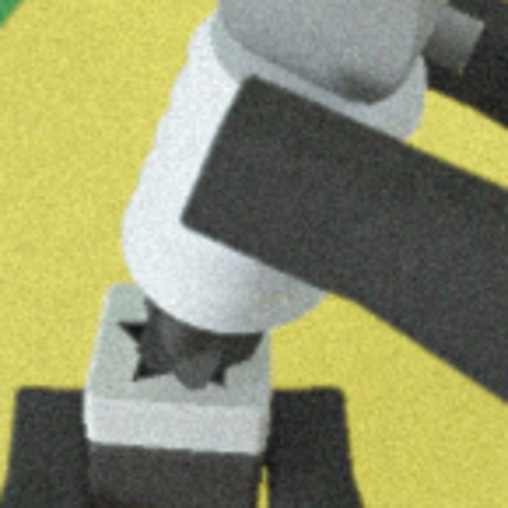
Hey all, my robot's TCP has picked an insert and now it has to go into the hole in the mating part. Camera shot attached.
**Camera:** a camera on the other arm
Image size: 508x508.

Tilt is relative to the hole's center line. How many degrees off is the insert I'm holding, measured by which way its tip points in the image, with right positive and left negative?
-18°
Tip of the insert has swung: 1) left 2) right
1
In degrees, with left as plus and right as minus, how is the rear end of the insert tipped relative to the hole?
-18°
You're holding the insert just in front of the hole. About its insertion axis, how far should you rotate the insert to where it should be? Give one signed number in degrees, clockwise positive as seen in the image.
-18°
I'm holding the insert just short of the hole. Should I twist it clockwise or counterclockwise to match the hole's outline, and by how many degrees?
Counterclockwise, 18 degrees.
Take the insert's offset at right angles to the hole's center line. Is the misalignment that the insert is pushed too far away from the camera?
No
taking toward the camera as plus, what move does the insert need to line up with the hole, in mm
-4.7 mm
